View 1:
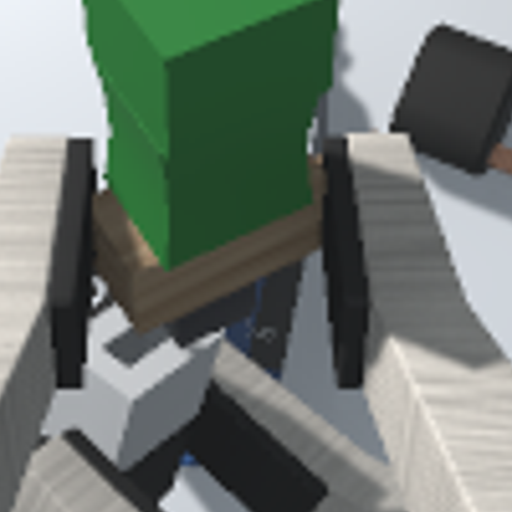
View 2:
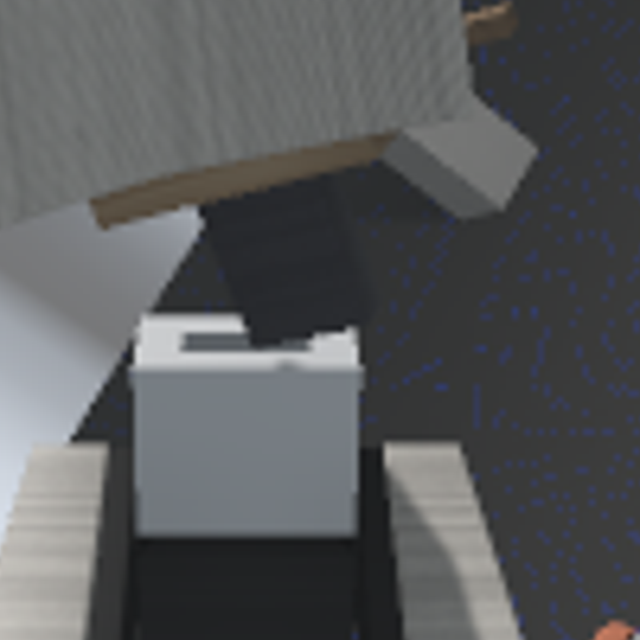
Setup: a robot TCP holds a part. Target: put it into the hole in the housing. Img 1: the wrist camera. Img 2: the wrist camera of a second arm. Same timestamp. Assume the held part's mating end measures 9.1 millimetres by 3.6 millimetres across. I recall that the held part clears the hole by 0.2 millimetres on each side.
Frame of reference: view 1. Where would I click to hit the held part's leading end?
(208, 320)
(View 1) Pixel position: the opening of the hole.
(143, 337)
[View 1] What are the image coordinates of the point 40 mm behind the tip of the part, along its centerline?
(207, 60)
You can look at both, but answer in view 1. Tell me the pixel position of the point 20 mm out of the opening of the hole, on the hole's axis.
(185, 189)
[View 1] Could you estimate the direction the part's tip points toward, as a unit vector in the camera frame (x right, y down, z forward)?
[0.01, 0.60, 0.80]
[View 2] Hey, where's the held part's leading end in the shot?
(318, 327)
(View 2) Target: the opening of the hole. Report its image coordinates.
(246, 341)
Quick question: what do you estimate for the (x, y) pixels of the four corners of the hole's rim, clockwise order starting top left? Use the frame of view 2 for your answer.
(182, 332), (310, 332), (312, 351), (180, 351)
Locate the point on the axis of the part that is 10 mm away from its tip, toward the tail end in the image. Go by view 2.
(268, 197)
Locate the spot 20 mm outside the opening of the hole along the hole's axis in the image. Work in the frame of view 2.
(246, 70)
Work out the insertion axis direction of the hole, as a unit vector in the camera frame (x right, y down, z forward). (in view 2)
[0.00, 0.89, 0.45]
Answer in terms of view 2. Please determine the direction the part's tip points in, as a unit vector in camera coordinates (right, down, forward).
[0.35, 0.84, 0.41]
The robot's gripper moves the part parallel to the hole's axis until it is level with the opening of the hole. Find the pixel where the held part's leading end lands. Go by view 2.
(318, 363)
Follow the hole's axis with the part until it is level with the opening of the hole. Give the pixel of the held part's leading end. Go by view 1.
(202, 339)
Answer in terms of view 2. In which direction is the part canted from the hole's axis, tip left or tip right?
Right
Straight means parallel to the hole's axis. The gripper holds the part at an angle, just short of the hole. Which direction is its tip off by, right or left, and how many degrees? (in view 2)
Right, 21 degrees
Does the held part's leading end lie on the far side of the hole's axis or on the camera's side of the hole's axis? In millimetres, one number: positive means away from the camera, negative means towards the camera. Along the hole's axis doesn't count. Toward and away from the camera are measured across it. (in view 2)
-4
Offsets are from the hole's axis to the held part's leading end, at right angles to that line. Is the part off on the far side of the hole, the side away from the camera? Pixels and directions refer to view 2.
No
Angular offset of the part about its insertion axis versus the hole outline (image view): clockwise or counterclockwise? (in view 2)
clockwise
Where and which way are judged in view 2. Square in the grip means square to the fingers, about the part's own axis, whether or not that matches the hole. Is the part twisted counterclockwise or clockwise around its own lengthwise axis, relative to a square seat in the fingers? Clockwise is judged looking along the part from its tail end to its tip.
Counterclockwise
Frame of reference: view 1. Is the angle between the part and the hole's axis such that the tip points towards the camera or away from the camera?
Away
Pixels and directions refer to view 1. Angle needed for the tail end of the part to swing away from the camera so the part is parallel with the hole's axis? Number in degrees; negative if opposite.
18
